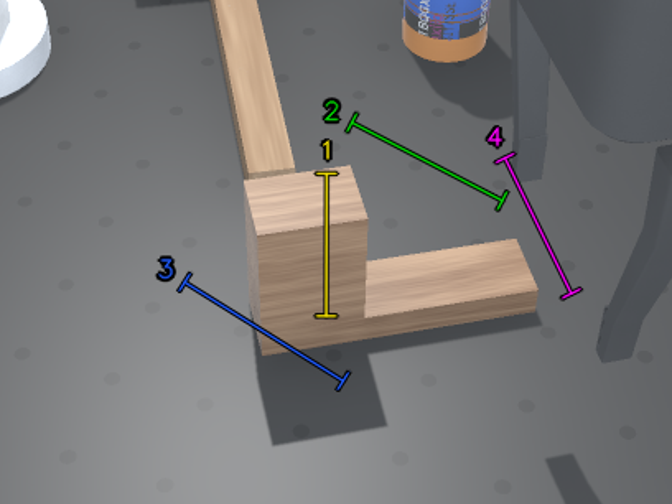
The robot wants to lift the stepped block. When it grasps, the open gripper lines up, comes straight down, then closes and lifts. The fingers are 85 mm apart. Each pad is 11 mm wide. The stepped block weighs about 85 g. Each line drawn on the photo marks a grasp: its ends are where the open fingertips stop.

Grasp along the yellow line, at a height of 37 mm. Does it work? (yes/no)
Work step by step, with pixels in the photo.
Open fingertips: (326, 316) and (326, 173)
Way in: clear.
The fingers overlap it by 37 mm from their tips.
Width at the pads: 33 mm
Once gripped, the pads press on it about 5° from head-on.
Weight: about 85 g
Center of mass: (340, 269), 6 mm horizontally from the middle of where it's gripped
The pads can hold that.
Answer: yes
